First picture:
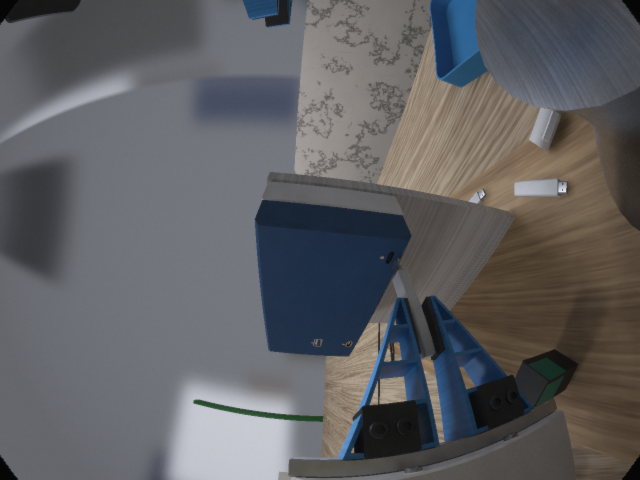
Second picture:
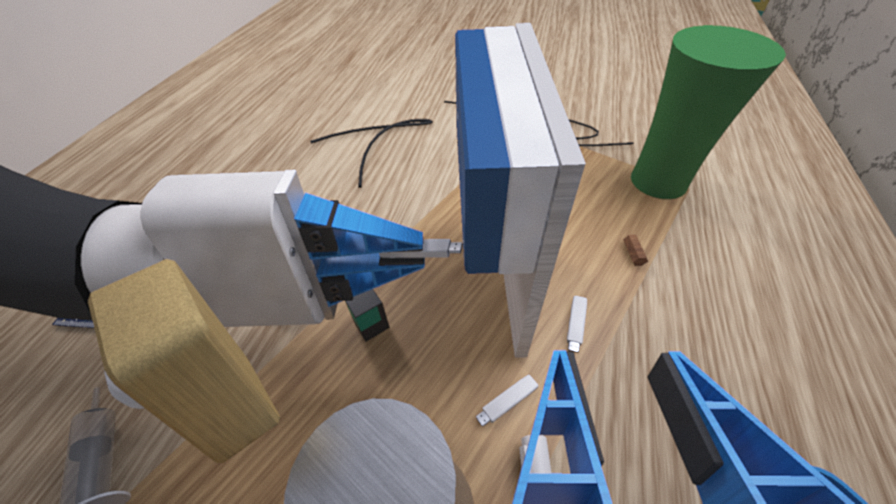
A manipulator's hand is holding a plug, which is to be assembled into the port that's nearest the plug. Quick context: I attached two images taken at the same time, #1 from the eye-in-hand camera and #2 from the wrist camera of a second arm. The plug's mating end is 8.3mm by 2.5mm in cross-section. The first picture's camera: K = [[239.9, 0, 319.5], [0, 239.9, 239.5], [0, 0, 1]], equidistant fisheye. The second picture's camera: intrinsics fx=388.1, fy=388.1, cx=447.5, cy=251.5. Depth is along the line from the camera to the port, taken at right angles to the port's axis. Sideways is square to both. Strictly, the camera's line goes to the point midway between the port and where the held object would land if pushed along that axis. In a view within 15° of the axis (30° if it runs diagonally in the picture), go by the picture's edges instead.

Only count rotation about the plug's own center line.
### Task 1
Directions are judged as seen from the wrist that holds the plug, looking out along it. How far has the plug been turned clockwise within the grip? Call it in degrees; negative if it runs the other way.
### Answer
1
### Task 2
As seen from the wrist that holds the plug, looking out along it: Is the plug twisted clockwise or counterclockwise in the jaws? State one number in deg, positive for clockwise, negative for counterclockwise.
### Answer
1
